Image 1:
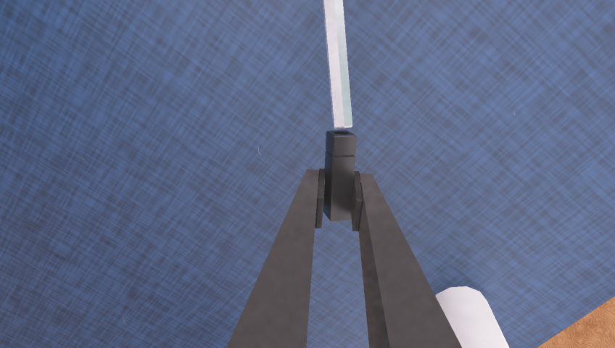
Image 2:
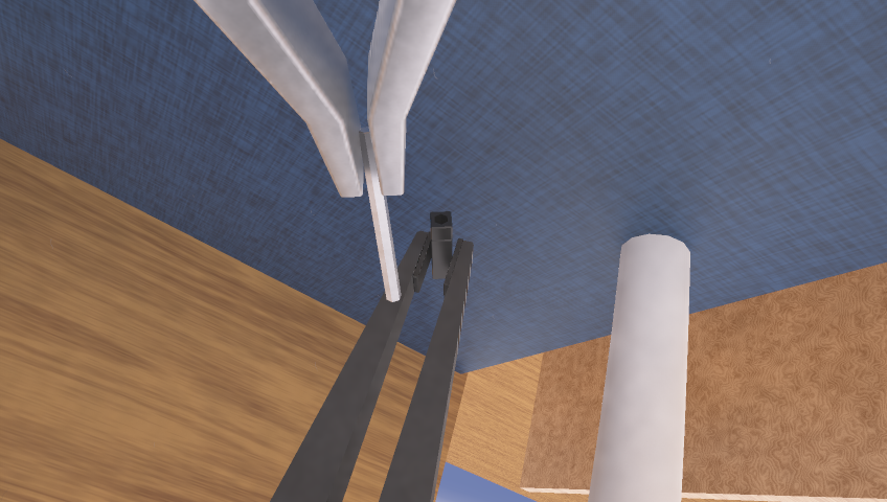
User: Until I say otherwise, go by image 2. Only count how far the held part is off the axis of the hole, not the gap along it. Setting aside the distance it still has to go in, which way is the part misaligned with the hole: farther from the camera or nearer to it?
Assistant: Nearer
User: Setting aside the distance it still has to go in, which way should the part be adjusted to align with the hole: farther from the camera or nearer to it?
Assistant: Farther
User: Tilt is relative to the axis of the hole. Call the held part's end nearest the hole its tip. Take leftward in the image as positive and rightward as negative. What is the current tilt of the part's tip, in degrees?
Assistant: -3°
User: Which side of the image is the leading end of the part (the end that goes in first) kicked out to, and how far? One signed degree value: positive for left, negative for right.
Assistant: -3°
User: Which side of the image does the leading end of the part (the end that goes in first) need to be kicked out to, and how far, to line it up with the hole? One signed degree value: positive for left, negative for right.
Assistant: 3°
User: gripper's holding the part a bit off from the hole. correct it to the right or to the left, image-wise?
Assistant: to the right
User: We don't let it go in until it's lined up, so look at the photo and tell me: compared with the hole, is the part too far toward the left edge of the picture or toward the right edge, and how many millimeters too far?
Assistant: Toward the left edge, 16.2 mm
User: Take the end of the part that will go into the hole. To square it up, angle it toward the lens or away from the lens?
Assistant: Away from the lens
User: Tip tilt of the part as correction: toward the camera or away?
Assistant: As correction, the tip should be tilted 14° away from the camera.
